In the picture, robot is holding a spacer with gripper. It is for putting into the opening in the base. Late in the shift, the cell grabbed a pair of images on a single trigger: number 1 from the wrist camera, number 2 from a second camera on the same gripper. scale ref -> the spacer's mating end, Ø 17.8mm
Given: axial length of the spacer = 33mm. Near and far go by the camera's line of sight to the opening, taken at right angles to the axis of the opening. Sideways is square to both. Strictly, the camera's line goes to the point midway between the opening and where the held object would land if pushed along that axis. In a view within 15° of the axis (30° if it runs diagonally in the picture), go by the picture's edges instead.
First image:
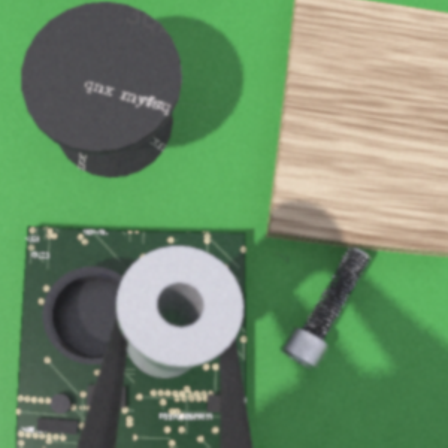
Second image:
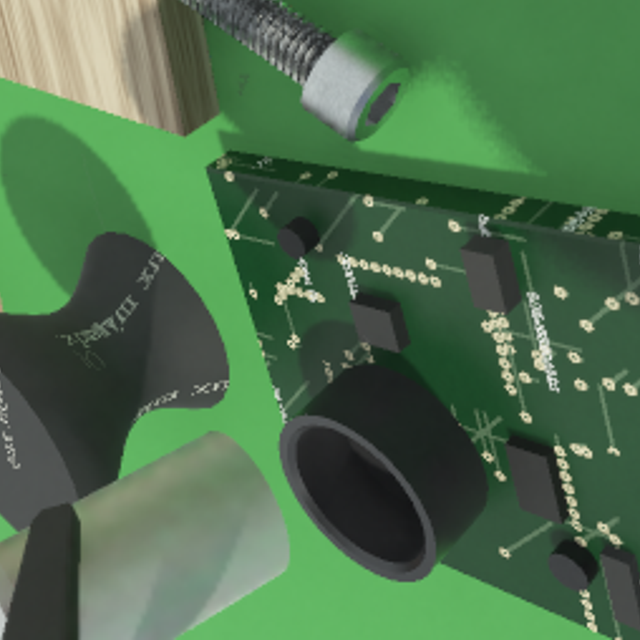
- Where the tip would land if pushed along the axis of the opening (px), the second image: (358, 392)
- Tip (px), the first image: (164, 340)
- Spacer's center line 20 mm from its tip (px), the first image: (173, 321)
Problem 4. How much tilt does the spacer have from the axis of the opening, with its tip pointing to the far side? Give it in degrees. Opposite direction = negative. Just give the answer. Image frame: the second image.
-2.7
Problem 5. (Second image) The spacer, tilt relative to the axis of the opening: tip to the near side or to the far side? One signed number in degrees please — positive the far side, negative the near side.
-2.7
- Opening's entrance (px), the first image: (92, 315)
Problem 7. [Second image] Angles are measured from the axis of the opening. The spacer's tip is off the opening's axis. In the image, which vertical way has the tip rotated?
Down
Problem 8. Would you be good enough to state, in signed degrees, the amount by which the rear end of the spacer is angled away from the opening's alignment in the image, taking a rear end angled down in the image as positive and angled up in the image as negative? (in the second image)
-12.3°
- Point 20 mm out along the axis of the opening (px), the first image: (81, 309)
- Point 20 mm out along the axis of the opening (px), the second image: (259, 595)
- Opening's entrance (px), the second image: (353, 498)
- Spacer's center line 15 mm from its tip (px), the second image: (136, 562)
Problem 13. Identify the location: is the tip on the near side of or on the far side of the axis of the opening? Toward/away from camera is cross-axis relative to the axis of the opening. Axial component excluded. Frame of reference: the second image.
Near side
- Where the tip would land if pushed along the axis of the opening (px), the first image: (166, 343)
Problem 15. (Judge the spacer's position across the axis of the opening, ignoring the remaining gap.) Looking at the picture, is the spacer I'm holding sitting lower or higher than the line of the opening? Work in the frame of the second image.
higher
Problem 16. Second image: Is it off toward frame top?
Yes
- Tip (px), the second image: (242, 501)
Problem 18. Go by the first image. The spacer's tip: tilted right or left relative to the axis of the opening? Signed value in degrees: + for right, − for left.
-6.8
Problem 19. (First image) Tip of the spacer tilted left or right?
Left
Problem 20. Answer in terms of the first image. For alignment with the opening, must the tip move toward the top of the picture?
Yes
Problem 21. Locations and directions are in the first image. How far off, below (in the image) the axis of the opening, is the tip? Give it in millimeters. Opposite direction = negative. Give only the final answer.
7.0
